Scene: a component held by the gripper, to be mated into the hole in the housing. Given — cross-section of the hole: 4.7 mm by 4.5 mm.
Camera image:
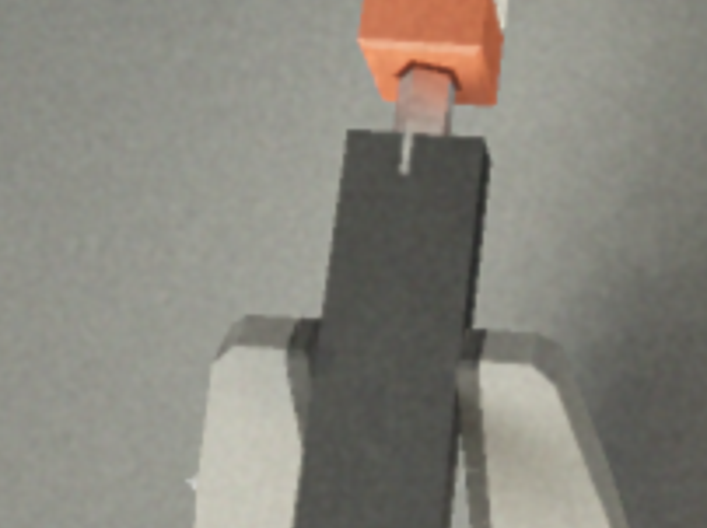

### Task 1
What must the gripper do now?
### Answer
It's lined up and straight, so guide it straight in.
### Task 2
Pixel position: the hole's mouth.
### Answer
[429, 78]
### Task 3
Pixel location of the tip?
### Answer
[428, 82]
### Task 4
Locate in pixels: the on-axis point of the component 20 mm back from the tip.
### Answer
[394, 351]
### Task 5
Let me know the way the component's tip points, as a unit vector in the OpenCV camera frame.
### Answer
[0.07, -0.96, 0.25]
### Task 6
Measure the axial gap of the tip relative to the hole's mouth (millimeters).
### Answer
0.3
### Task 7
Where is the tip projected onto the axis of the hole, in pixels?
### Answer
[428, 82]
